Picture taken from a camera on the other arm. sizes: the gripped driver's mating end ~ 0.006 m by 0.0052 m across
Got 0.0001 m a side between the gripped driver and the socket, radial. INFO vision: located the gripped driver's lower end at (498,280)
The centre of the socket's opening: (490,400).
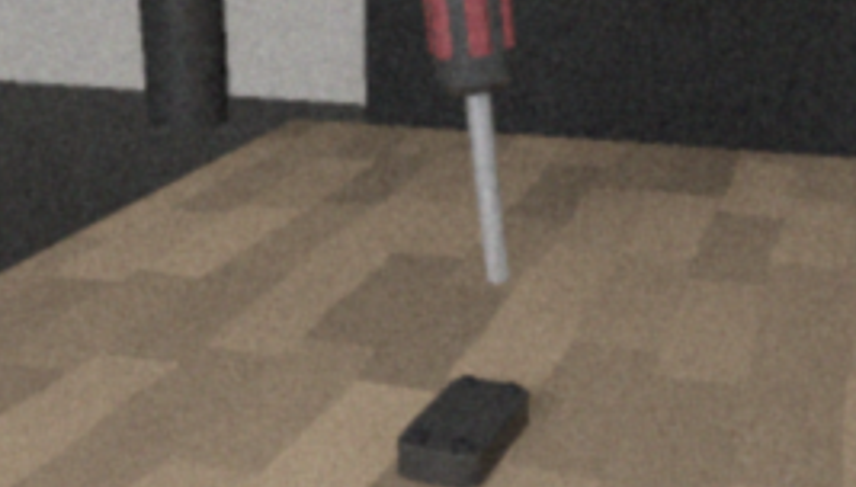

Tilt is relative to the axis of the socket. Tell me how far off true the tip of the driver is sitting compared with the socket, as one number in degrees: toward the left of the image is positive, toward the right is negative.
-8°

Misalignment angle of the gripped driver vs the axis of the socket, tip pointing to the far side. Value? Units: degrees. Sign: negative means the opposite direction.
3

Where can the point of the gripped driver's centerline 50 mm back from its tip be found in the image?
(477,91)

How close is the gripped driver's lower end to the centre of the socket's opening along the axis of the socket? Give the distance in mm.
35.0 mm

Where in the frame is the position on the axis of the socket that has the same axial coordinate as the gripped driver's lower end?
(495,279)

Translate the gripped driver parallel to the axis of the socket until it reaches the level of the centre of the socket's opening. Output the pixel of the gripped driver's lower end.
(493,401)
